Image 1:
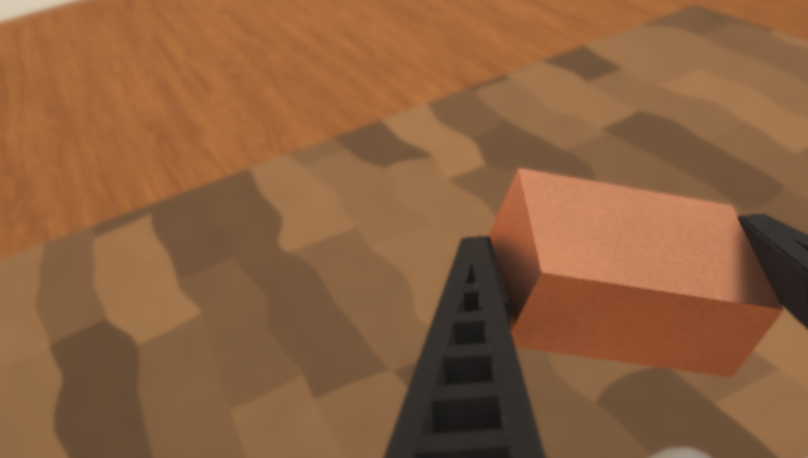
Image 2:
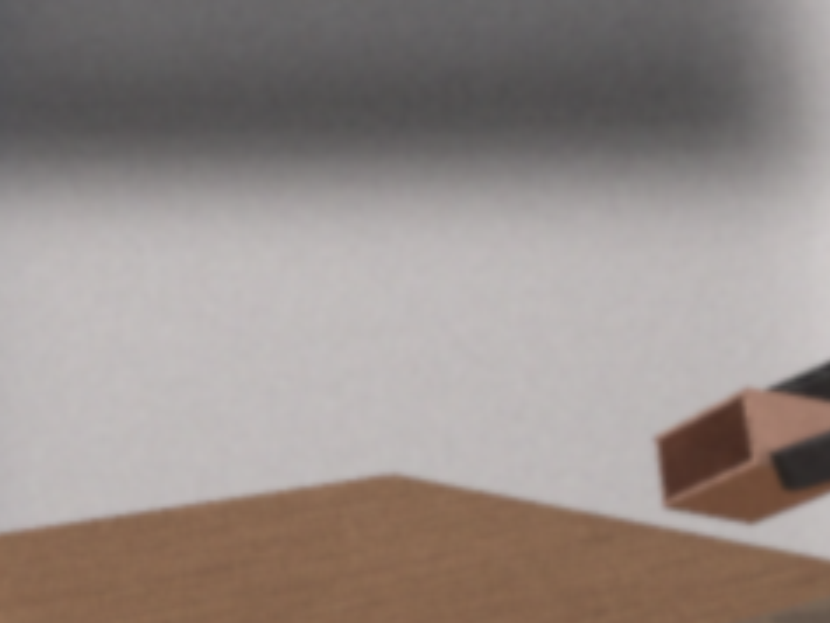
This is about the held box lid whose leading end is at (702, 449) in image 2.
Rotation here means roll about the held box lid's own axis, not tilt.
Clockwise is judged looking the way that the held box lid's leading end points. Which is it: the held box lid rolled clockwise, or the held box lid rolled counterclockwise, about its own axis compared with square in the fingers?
clockwise
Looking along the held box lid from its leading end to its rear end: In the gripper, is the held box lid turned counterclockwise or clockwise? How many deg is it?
counterclockwise, 19.1°
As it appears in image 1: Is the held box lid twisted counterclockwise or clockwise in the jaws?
clockwise
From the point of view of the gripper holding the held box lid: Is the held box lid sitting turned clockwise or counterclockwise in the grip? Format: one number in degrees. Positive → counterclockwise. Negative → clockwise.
-19.1
